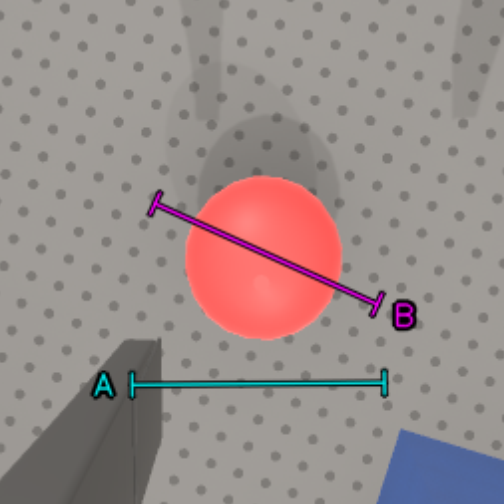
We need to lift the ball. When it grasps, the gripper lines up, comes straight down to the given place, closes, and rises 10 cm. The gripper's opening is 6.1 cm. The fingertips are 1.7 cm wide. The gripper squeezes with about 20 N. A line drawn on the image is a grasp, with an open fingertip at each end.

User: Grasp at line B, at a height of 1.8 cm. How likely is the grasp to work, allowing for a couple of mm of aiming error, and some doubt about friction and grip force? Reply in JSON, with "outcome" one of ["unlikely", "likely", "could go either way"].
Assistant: {"outcome": "likely"}
